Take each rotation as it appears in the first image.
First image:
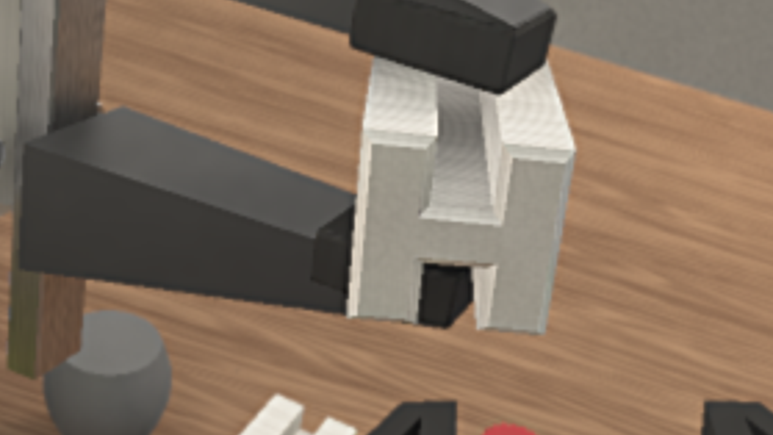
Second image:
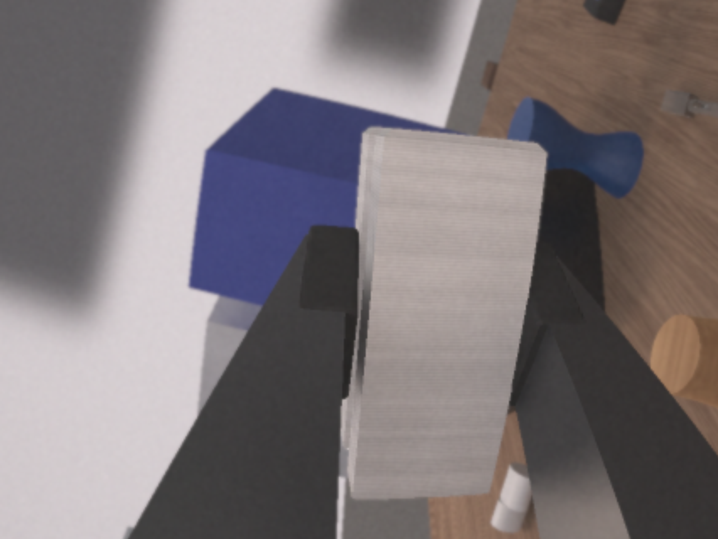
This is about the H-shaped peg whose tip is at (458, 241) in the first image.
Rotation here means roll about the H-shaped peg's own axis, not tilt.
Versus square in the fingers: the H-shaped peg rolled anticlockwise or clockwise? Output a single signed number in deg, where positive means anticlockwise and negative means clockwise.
5
